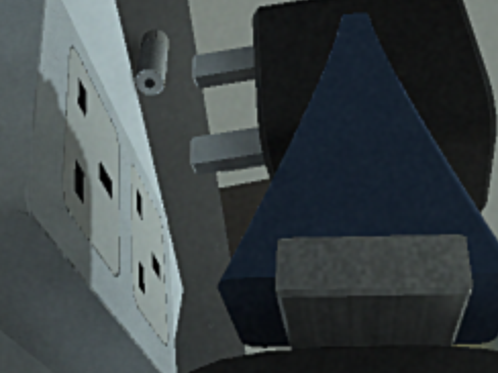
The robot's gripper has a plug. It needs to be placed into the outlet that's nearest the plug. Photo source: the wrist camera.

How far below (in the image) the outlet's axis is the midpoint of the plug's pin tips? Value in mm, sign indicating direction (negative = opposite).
-0.8
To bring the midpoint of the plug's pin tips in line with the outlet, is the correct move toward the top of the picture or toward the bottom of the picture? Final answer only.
down
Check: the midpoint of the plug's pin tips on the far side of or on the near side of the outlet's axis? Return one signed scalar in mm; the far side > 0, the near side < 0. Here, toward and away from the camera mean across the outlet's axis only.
-4.6
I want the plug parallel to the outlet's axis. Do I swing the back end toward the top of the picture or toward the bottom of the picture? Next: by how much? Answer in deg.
1° up
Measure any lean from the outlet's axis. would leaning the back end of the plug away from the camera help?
yes
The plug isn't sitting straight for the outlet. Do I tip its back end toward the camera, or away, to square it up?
Away
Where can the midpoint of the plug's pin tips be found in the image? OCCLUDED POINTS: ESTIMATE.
[206, 138]
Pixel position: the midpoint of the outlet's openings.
[95, 162]
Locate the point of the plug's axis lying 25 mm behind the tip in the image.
[319, 119]
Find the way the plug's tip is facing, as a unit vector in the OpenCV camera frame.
[-0.99, 0.16, 0.03]
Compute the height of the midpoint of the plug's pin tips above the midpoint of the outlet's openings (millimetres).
25.3
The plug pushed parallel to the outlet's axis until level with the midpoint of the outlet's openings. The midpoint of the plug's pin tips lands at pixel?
[89, 159]
